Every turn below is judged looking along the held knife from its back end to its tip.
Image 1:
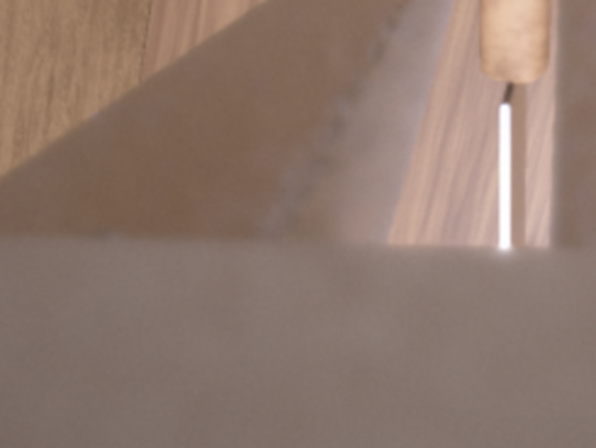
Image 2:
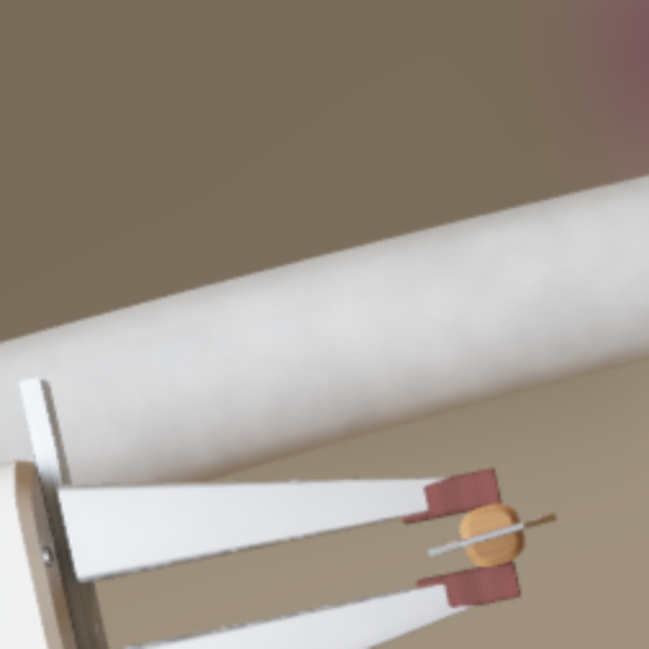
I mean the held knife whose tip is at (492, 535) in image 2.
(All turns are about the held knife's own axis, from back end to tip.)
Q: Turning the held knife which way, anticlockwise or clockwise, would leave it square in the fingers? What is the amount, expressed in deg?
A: 5 degrees anticlockwise

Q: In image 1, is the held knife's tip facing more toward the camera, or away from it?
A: away

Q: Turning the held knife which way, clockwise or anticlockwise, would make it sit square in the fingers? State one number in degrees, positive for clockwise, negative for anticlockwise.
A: -5
